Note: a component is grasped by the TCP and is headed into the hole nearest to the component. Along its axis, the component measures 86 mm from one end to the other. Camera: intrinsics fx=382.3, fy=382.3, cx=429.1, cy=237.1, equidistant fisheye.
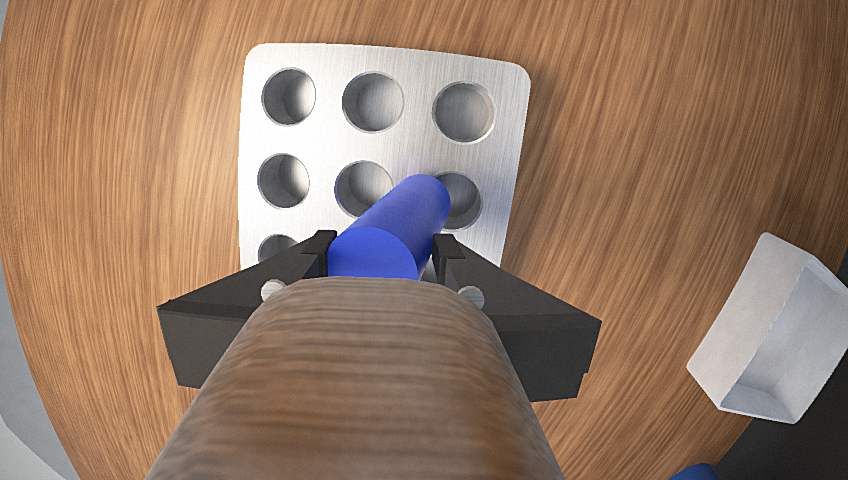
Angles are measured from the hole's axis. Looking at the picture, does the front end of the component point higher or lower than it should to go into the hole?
higher
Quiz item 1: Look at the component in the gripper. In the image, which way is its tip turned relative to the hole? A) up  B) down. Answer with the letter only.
A
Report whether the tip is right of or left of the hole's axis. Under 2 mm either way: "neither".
Left
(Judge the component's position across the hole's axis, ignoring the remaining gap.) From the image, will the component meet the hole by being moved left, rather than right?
No
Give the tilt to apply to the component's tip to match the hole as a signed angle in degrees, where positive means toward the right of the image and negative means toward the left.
-7.2°
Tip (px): x=421, y=203
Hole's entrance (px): x=451, y=202
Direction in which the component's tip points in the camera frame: [0.17, -0.34, 0.93]
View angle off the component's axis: 18.4°
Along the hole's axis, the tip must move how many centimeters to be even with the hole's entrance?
Unclear when looking along the axis: about 0 to 1.3 cm. A look from the side would help.
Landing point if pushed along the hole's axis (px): x=421, y=201
